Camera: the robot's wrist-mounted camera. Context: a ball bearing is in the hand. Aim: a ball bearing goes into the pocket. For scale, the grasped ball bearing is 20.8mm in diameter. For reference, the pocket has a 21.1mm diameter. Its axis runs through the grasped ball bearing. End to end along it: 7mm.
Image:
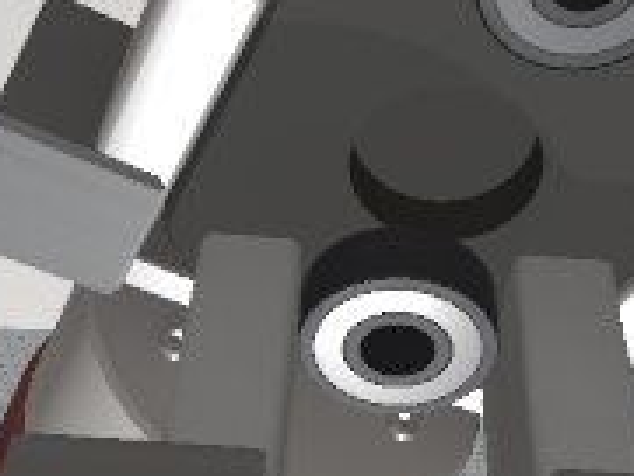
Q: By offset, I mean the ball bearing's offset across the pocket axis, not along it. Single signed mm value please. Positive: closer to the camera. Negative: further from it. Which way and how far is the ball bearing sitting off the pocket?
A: -8.9
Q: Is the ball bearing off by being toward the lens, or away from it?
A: Away from the lens, 8.9 mm.
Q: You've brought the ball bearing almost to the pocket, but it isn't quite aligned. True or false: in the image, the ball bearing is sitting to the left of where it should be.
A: True
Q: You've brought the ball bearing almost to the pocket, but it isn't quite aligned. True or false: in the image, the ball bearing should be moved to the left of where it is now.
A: False
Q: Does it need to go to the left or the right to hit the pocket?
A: right
